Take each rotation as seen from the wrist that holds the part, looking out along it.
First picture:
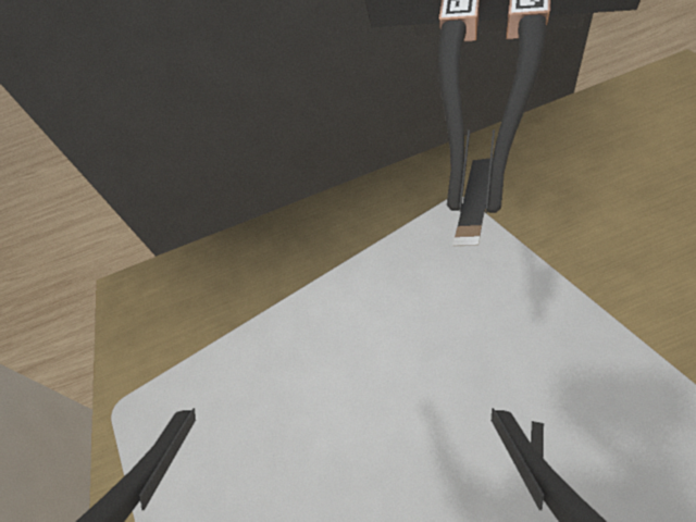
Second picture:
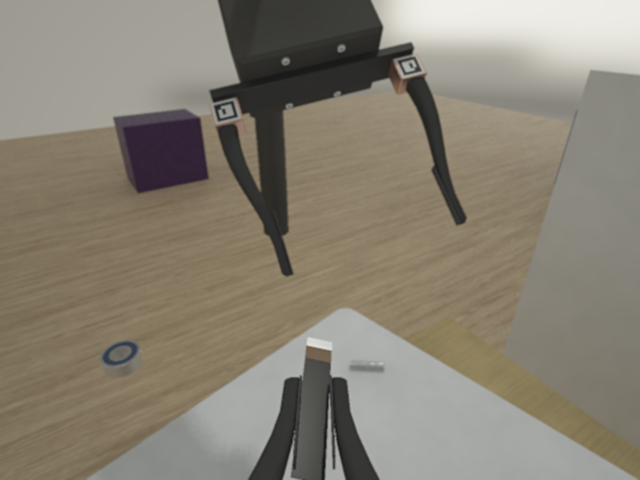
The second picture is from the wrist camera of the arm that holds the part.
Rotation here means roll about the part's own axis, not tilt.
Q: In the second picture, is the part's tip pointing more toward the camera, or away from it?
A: away

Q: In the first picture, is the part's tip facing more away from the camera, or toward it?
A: toward

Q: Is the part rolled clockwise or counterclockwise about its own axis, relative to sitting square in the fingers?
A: clockwise
